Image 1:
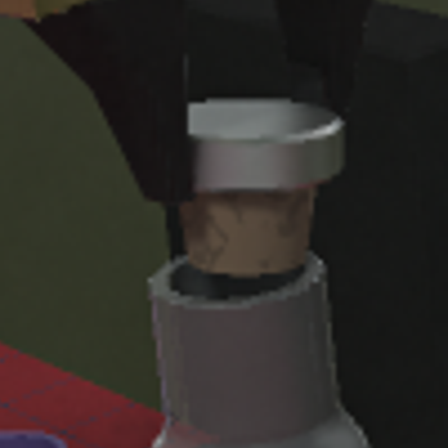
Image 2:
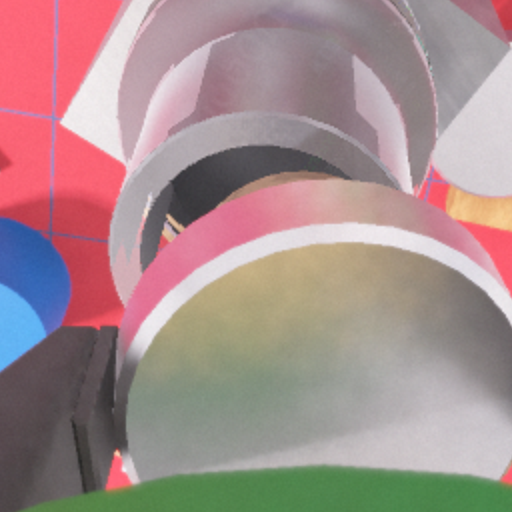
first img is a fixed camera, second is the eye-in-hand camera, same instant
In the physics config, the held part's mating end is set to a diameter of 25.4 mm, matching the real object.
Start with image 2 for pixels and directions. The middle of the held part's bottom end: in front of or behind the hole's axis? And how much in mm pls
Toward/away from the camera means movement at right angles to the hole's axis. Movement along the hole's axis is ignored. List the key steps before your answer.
Image 2: leading end at (296, 271), hole at (265, 264)
Image 1: leading end at (247, 259), hole at (236, 273)
Let g be the gap along the axis, d the offset away from image 2's camera, and s the offset to the right in image 2
s ≈ 3.3 mm
In image 2 it looks 0.4 mm out along the axis: 0.48 g + 0.88 d - 0.03 s = 0.4
In image 1 it looks 2.3 mm out along the axis: 0.94 g - 0.26 d + 0.22 s = 2.3
Solving: g = 1.6 mm, d = -0.3 mm
Final answer: in front, 0.3 mm
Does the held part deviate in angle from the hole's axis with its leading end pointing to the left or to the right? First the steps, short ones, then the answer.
Leading end at (296, 271)
20 mm back along its center line: (322, 382)
If it were straight, that would be at (292, 382)
The difference has a component of 29.7 px to the right
At about 11.48 px/mm, that's 29.7 / 11.48 = 2.6 mm
Its back end leans asin(2.6 / 20) = 7° that way, so its leading end points to the left
Final answer: left
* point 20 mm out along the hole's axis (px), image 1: (224, 168)
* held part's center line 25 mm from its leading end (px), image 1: (245, 124)
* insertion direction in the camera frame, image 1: [0.11, 0.98, 0.14]
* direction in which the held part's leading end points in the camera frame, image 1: [0.02, 1.00, 0.05]
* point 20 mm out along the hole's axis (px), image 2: (255, 372)
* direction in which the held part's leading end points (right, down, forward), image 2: [-0.13, -0.59, 0.80]
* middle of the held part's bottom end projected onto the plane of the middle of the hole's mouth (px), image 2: (297, 263)
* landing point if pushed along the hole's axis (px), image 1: (248, 267)
